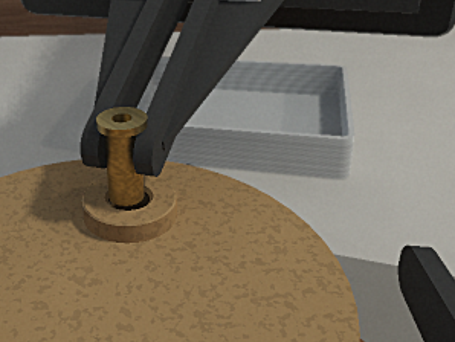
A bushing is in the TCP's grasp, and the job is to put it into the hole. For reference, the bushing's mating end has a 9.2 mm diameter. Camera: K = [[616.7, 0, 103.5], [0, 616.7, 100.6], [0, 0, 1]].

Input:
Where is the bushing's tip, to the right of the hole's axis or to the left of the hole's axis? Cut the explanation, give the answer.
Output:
Left

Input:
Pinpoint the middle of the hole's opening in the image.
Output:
(129, 196)

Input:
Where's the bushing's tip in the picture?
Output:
(126, 195)

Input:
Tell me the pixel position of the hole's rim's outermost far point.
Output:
(128, 185)

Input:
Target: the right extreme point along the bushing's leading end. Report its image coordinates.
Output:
(144, 194)

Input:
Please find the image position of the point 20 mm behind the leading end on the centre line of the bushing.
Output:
(122, 126)

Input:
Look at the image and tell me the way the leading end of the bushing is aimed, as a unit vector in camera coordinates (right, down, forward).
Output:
[0.07, 0.90, 0.42]

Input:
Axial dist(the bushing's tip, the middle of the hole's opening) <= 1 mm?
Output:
Yes

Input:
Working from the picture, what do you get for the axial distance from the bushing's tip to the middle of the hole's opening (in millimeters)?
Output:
0 mm

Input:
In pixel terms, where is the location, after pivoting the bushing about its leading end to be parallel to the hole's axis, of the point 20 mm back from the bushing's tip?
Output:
(122, 126)
